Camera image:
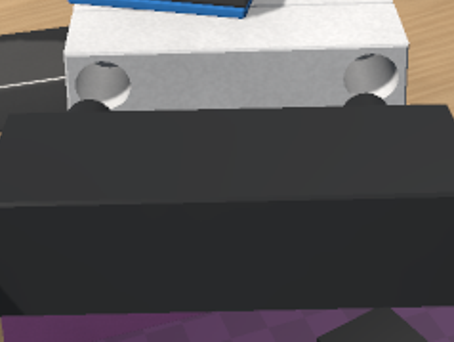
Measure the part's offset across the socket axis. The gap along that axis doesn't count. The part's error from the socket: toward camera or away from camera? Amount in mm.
Away from camera, 3 mm.
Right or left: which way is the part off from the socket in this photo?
It's off to the left.
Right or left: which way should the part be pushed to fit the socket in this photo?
It should be pushed to the right.
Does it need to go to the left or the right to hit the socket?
right
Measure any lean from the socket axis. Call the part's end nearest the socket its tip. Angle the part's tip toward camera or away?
toward
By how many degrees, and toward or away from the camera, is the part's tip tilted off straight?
8 degrees, away from the camera.
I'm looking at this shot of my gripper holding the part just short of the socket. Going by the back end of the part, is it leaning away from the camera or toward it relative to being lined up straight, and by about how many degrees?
Toward the camera, 8°
